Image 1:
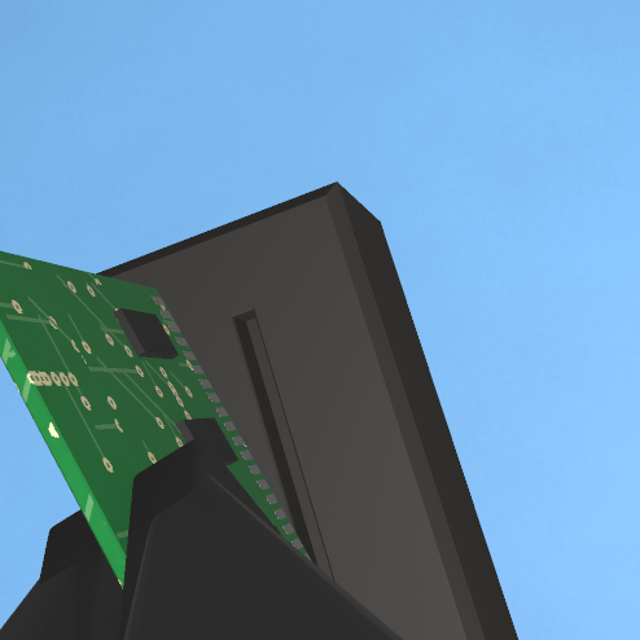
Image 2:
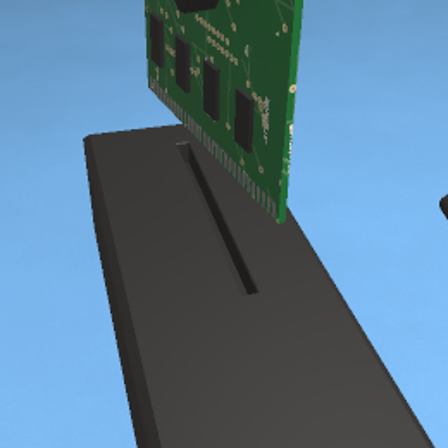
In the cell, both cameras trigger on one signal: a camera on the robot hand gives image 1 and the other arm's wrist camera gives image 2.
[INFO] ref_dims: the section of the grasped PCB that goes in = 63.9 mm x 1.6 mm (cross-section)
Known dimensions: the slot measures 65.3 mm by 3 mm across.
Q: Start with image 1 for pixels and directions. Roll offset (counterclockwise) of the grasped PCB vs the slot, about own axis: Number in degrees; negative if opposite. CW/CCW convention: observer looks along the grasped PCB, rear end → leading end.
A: 13.2
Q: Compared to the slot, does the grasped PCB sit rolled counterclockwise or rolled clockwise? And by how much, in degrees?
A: counterclockwise, 13.2°
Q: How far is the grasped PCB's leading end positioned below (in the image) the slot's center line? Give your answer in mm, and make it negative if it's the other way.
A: -4.9
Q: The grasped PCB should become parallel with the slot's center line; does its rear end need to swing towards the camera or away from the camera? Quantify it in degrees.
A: away, 1.5°
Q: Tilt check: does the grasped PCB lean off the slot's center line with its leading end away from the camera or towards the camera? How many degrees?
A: away, 1.5°
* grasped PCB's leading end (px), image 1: [278, 515]
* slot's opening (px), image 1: [312, 549]
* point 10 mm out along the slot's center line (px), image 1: [290, 554]
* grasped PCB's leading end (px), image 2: [207, 146]
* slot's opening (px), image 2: [211, 206]
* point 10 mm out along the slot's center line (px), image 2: [210, 167]
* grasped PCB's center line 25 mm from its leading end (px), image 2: [208, 38]
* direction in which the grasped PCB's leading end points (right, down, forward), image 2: [-0.03, 0.81, 0.59]
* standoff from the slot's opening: 12.5 mm
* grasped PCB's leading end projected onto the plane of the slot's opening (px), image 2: [209, 195]
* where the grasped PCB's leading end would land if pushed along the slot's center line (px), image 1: [306, 511]
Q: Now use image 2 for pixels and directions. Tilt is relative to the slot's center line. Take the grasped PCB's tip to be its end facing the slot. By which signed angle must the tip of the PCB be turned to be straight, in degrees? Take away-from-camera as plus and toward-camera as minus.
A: -3.4°
